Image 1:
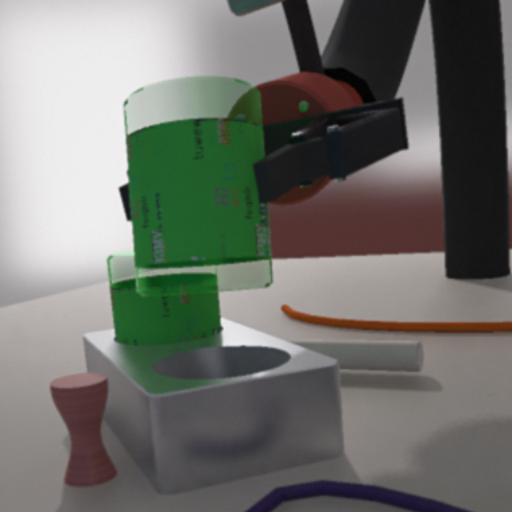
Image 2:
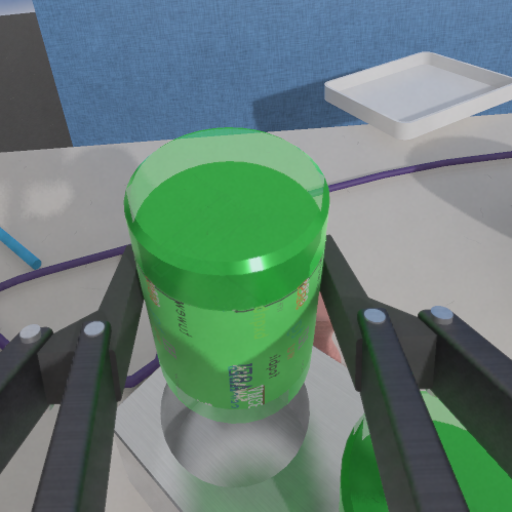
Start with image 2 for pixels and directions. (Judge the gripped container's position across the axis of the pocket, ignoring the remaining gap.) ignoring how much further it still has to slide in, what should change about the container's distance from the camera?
make it closer

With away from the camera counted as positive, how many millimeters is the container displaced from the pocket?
3.2 mm

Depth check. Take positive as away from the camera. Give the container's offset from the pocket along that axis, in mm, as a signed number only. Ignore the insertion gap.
+3.2

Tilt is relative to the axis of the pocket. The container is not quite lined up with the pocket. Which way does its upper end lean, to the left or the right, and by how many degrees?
To the right, 2.1°

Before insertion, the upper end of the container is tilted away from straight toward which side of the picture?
Right

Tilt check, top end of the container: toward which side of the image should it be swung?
Left

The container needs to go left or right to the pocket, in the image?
Left

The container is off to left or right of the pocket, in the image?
Right

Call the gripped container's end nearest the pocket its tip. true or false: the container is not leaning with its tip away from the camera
false

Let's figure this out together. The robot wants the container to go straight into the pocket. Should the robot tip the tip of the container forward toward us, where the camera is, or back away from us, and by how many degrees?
Forward toward us, 7.9 degrees.

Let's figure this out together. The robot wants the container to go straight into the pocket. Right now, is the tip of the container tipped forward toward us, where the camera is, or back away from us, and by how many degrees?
Back away from us, 7.9 degrees.
